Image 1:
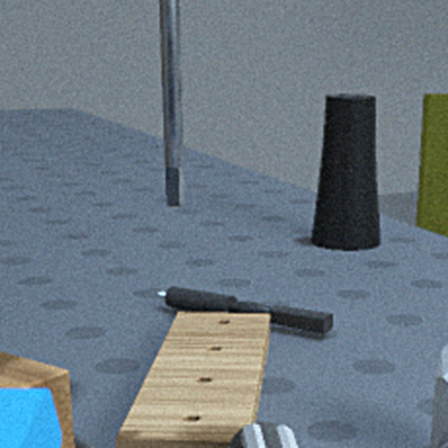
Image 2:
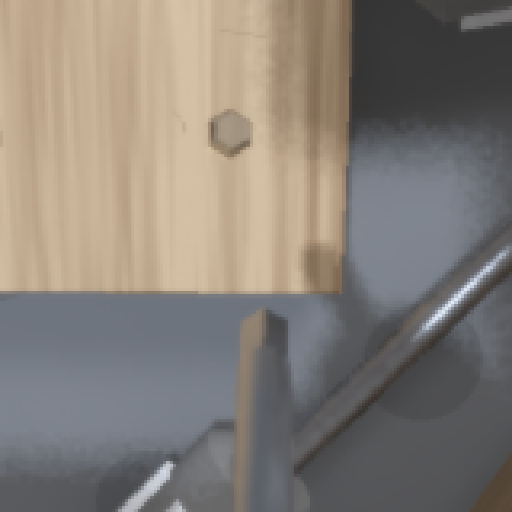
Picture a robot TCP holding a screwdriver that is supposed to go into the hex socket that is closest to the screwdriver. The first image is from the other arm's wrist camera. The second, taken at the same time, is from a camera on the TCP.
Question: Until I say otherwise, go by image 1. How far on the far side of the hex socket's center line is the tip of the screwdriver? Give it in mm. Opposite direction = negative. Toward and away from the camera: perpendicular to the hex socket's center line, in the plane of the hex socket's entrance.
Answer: -4.1

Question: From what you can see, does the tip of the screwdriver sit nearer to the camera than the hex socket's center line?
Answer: yes
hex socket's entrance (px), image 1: [191, 417]
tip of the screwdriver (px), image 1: [175, 205]
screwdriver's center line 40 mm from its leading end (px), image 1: [170, 41]
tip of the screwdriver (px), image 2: [264, 332]
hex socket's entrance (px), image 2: [229, 135]
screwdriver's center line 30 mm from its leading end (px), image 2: [263, 465]
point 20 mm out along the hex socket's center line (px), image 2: [225, 184]
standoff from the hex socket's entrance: 61.3 mm
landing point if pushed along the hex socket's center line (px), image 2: [266, 151]
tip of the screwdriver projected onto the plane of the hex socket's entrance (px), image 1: [182, 424]
